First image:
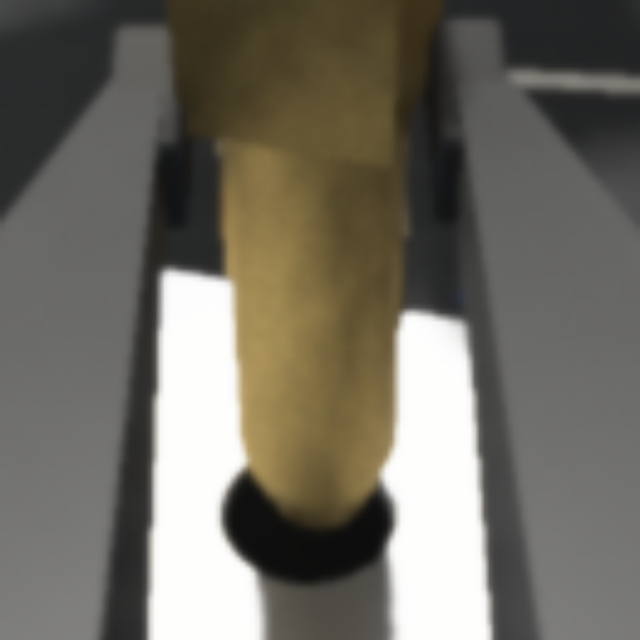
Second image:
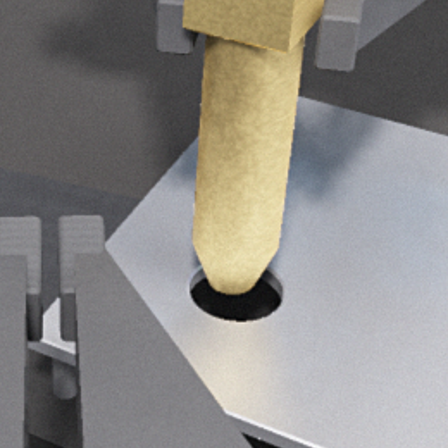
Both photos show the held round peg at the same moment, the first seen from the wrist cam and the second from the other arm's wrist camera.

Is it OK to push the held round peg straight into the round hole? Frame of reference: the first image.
Not yet. Move the held round peg 1.2 mm left. Then slide it straight in.
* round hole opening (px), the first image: (308, 510)
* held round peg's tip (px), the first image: (319, 494)
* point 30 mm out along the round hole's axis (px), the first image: (302, 310)
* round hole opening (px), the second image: (236, 288)
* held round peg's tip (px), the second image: (231, 279)
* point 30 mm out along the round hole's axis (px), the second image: (249, 165)
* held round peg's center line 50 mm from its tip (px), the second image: (253, 54)
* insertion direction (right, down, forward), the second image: [0.03, 0.75, 0.66]
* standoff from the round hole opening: 2.3 mm
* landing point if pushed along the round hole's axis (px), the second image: (230, 288)
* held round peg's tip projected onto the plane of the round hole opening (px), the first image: (319, 508)
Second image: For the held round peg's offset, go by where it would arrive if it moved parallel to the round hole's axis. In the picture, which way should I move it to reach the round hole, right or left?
right
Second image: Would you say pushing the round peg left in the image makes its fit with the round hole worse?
Yes
